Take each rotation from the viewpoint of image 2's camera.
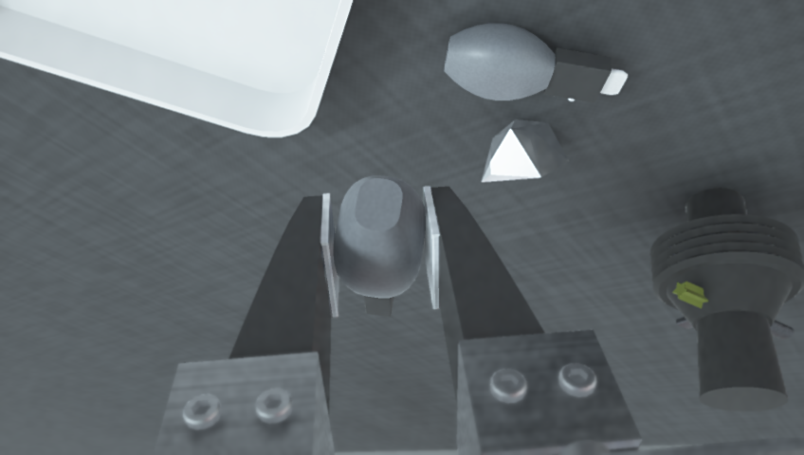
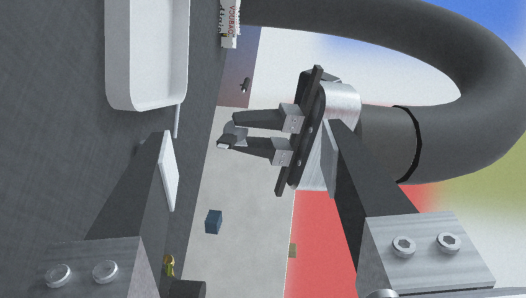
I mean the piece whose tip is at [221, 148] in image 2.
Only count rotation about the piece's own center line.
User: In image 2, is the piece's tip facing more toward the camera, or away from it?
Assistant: Toward
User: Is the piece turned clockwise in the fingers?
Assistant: No
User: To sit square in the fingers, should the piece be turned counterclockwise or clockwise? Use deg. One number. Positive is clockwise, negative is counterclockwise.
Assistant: 13
